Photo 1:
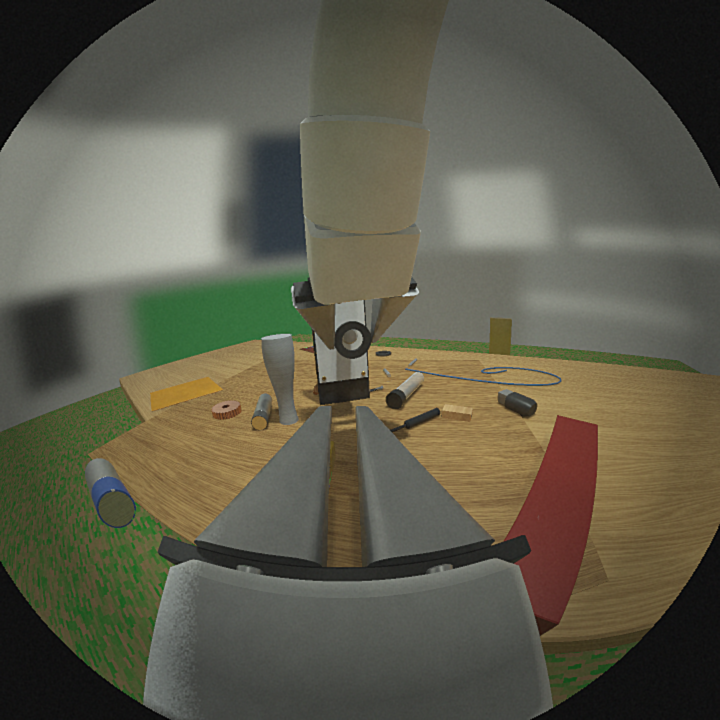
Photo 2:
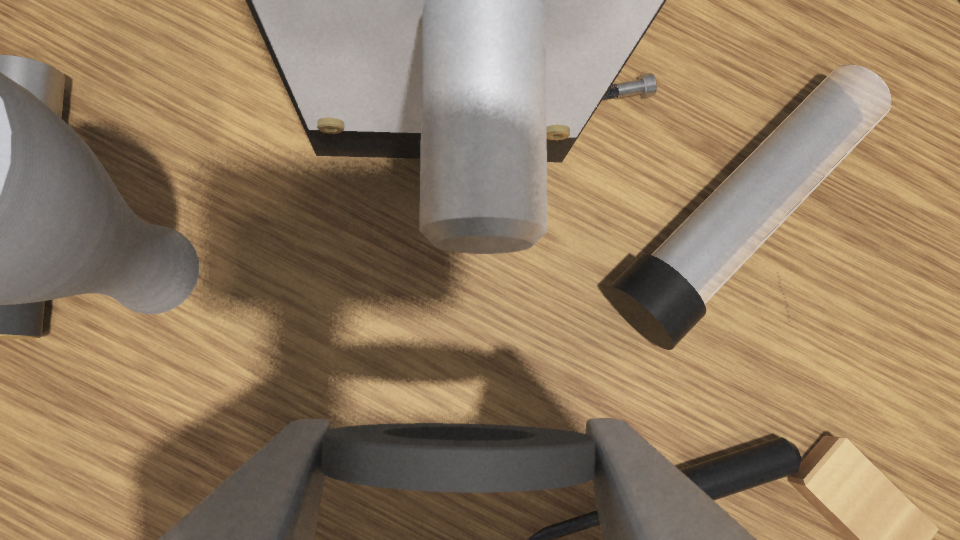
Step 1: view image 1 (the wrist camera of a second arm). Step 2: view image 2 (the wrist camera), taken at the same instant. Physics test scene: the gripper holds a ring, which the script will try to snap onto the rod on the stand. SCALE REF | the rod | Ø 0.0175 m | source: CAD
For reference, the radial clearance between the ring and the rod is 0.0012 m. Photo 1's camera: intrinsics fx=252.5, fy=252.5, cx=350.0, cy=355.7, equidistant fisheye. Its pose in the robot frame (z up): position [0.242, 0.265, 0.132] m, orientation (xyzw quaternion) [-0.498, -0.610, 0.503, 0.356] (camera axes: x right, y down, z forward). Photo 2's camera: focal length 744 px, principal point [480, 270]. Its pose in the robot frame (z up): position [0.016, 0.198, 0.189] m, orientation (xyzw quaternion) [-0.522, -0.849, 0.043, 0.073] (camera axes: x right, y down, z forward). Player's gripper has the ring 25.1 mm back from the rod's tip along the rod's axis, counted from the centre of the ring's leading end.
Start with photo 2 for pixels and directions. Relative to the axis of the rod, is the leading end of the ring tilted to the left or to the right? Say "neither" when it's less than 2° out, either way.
neither
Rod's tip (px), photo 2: [483, 245]
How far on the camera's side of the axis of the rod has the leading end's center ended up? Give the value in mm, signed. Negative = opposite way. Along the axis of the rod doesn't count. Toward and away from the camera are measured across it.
1
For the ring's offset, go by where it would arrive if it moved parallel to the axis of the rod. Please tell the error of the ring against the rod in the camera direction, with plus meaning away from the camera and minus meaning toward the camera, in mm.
-1 mm
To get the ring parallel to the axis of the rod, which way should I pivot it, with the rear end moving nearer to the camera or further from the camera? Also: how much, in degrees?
1° nearer
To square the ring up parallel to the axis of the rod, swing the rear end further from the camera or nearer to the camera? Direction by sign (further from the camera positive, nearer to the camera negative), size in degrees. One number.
-1
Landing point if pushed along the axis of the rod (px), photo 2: [460, 243]
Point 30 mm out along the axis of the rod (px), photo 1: [356, 341]
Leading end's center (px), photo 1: [352, 339]
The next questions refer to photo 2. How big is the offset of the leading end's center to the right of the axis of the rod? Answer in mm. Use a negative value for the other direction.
-3
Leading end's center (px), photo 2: [459, 433]
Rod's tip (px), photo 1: [349, 336]
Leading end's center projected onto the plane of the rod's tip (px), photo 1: [346, 335]
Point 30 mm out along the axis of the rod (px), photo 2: [482, 471]
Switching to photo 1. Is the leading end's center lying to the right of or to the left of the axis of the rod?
Left
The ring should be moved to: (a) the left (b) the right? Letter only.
b
